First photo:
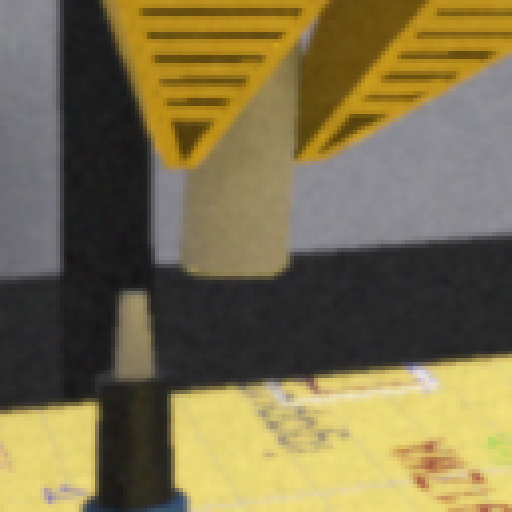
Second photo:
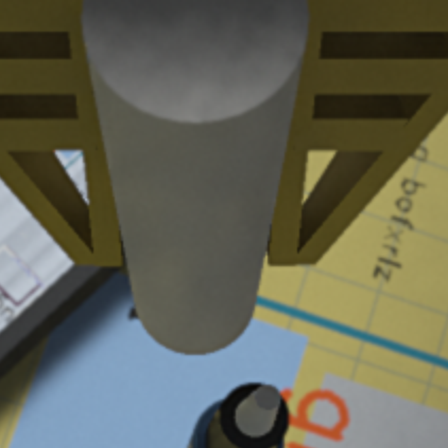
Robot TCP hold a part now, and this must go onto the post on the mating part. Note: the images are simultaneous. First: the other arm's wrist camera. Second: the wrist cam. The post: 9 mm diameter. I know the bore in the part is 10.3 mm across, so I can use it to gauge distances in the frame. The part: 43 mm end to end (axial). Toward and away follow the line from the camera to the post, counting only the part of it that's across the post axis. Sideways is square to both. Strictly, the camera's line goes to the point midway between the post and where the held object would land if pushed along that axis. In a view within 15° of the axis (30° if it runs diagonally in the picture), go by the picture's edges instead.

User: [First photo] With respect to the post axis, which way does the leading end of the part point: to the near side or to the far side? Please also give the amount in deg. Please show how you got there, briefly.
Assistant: If it were straight, the part would be seen about 78° from end-on
It's seen about 79° from end-on
Its tail end leans 79 - 78 = 1° to the far side, so its leading end points to the near side
=> 1 degree to the near side
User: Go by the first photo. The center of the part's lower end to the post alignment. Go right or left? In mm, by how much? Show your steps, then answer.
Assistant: Leading end at (232, 266), post at (133, 293)
Gap along the axis ≈ 3.5 mm
Pushed straight on, it lands at (233, 296)
Its miss has a component of 100.1 px right
Scale that way ≈ 9.02 px/mm
Offset = 100.1 / 9.02 = 11.1 mm
=> 11.1 mm left
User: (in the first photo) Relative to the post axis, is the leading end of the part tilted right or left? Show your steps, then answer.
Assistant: Leading end at (232, 266)
10 mm back along its center line: (238, 180)
If it were straight, that would be at (232, 181)
The difference has a component of 6.4 px right
At about 8.99 px/mm, that's 6.4 / 8.99 = 0.7 mm
Its tail end leans asin(0.7 / 10) = 4° that way, so its leading end points left
=> left
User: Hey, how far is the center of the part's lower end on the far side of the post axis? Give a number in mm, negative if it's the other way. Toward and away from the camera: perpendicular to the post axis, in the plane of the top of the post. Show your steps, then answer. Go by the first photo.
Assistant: The first photo: leading end at (232, 266), post at (133, 293)
The second photo: leading end at (195, 297), post at (268, 397)
Let g be the gap along the axis, d the offset away from the first photo's camera, and s the offset to the right in the first photo
s ≈ 11.1 mm
In the first photo it looks 2.4 mm out along the axis: 0.98 g + 0.22 d = 2.4
In the second photo it looks 4.4 mm out along the axis: 0.28 g - 0.96 d - 0.1 s = 4.4
Solving: g = 3.5 mm, d = -4.7 mm
=> -4.7
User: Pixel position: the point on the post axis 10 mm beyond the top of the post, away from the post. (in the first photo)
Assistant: (132, 208)
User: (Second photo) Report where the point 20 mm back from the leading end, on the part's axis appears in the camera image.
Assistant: (195, 208)
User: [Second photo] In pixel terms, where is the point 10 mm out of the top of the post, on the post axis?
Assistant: (284, 371)
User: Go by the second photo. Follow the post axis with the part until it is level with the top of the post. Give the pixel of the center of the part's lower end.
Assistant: (192, 309)
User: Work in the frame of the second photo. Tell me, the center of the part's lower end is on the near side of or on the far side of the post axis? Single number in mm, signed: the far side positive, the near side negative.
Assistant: 5.8
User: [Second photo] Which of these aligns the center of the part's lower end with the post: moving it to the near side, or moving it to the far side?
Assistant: near side
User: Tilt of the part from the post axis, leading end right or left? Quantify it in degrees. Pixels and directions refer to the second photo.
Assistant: 4 degrees right
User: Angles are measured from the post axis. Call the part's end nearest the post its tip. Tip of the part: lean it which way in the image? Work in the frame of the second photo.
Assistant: Left
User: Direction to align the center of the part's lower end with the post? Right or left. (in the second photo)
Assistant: right
